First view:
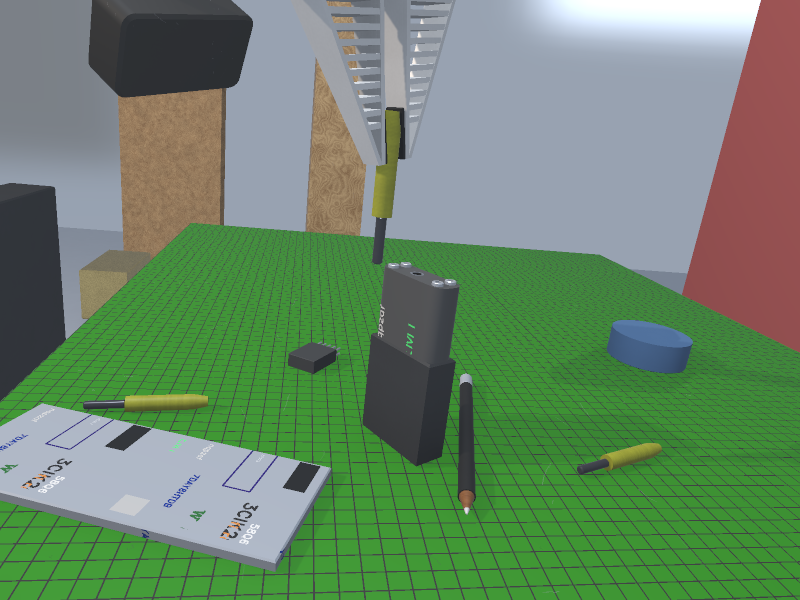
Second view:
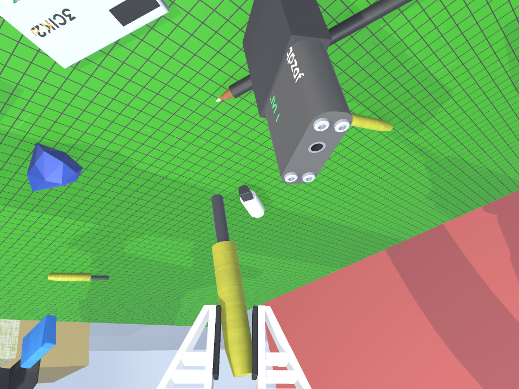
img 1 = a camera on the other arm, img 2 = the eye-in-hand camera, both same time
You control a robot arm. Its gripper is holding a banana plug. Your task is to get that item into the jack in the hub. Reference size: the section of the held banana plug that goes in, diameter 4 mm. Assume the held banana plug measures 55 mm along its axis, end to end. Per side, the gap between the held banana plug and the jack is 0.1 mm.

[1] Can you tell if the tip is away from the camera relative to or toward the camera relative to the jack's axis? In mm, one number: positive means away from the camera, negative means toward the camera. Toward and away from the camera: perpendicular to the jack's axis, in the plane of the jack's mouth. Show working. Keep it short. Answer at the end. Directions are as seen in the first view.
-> The first view: tip at (377, 263), jack at (417, 273)
The second view: tip at (216, 196), jack at (316, 147)
Let g be the gap along the axis, d the offset away from the first view's camera, and s the offset to the right in the first view
s ≈ -16.6 mm
In the first view it looks 2.0 mm out along the axis: 0.97 g + 0.25 d + 0.01 s = 2.0
In the second view it looks -35.9 mm across the axis (right is positive): 0.95 d + 0.3 s = -35.9
Solving: g = 10.6 mm, d = -32.5 mm
Answer: -32.5
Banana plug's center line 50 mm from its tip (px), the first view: (390, 126)
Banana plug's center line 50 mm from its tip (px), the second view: (239, 354)
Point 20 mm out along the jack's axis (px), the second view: (332, 197)
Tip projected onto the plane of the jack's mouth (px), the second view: (212, 170)
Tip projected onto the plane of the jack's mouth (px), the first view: (374, 289)
